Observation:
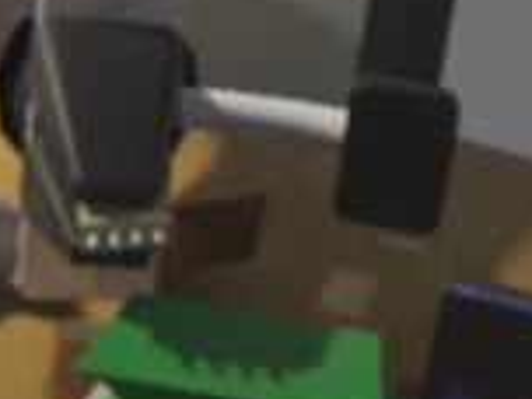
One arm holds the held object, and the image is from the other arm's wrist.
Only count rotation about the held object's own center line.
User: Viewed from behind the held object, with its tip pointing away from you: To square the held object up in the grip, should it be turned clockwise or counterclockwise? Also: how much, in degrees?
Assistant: Counterclockwise, 8°
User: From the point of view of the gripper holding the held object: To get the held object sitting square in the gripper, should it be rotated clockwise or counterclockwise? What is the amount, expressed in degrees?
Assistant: Counterclockwise, 8°
